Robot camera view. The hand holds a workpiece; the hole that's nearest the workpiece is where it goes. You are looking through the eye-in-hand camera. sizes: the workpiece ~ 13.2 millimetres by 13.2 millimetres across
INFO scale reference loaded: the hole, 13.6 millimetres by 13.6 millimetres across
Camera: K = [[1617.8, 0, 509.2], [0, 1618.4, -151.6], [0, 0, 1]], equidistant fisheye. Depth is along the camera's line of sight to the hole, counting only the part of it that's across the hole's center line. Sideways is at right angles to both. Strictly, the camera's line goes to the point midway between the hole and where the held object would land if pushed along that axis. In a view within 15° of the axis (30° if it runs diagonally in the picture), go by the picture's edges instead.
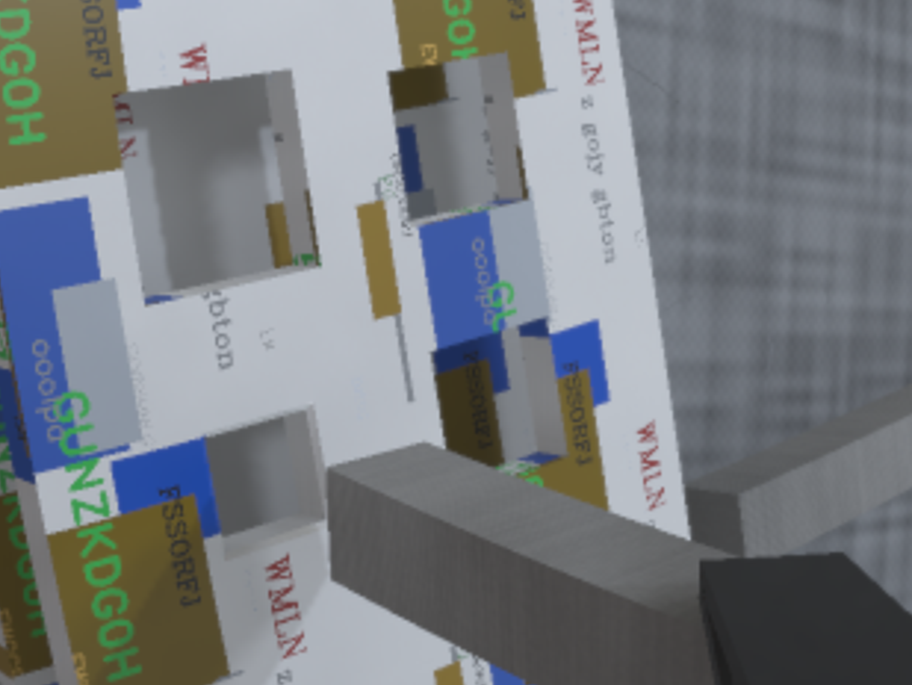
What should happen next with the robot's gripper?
Swing the workpiece's rear end 7° toward the top of the picture and 4° toward the viewer, pivoting on its tip. Twist it 3° anticlockwise, as seen from its rear end. Shift the workpiece 6 mm toward the viewer. Then slide it straight in.
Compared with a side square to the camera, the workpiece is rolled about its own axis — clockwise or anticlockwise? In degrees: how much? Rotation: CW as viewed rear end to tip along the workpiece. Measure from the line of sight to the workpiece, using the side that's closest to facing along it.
34° anticlockwise
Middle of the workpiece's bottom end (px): (378, 510)
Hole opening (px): (269, 481)
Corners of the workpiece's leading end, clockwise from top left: (325, 467), (424, 441), (428, 550), (330, 579)
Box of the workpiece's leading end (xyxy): [325, 441, 428, 579]
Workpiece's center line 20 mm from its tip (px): (498, 565)
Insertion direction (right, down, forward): [-0.64, 0.17, 0.75]
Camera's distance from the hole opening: 18.7 cm
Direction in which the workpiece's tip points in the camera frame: [-0.65, 0.03, 0.76]
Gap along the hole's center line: 14 mm
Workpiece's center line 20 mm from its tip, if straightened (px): (496, 538)
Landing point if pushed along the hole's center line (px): (309, 492)
